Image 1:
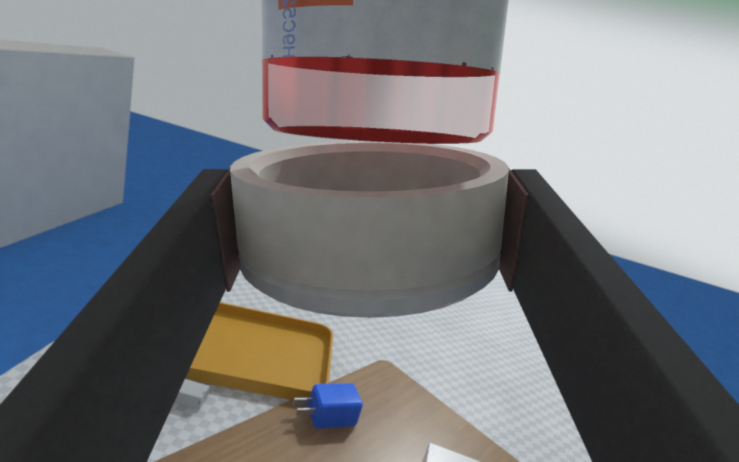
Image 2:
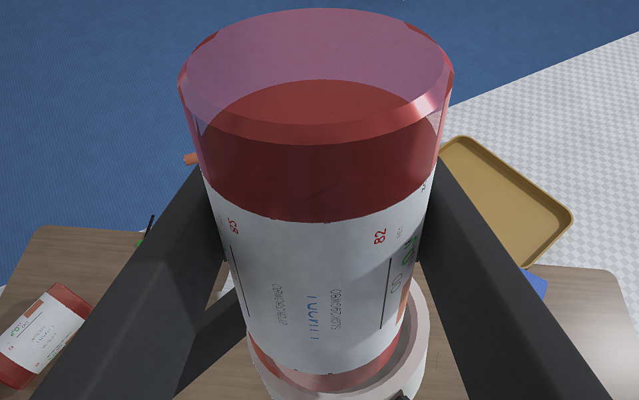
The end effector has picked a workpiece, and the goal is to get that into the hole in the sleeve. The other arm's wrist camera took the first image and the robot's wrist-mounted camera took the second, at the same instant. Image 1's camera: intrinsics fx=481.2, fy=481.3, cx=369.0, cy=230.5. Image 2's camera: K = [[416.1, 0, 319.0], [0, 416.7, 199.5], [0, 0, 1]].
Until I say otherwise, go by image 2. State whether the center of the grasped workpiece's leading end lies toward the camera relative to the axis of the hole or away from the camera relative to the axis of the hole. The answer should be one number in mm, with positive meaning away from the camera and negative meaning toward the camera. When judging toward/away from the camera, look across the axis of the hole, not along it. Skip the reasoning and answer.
-4.1
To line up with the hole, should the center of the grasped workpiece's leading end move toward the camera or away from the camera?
Away
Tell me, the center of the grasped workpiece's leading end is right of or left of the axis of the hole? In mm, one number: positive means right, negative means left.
-4.0
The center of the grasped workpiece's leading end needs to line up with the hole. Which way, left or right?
Right
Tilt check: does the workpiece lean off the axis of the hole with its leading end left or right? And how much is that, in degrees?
Left, 5°
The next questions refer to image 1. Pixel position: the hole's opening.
(369, 161)
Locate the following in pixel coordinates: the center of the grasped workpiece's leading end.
(377, 133)
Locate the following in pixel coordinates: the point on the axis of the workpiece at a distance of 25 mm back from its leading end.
(384, 6)
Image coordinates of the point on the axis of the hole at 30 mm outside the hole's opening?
(369, 18)
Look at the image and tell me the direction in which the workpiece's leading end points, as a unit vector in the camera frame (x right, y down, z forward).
[-0.05, 0.96, 0.26]
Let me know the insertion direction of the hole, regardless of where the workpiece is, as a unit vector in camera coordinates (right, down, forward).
[0.00, 0.94, 0.33]
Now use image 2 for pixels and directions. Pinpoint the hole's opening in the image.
(336, 315)
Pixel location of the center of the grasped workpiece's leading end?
(324, 317)
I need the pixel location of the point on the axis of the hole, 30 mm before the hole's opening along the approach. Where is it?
(326, 261)
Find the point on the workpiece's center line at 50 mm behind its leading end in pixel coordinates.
(320, 206)
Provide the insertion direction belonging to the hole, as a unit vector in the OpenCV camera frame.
[0.12, 0.71, 0.69]
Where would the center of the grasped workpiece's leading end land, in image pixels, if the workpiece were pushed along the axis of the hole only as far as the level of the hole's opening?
(326, 328)
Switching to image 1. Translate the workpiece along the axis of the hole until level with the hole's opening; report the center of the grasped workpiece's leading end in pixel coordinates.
(376, 166)
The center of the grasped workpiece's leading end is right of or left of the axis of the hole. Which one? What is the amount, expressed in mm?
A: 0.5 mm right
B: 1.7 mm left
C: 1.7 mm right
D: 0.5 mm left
C
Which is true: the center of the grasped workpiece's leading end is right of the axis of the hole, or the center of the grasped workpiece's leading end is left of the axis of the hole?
Right
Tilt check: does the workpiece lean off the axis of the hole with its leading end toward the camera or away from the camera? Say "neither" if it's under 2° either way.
Toward
